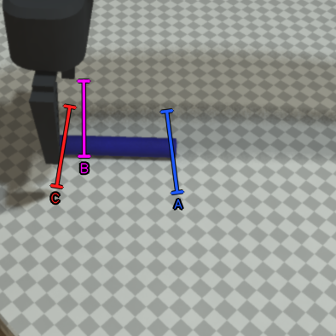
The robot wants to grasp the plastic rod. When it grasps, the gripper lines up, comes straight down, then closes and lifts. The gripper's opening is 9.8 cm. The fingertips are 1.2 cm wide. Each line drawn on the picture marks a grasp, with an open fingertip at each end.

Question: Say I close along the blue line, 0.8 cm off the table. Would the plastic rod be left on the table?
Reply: No.
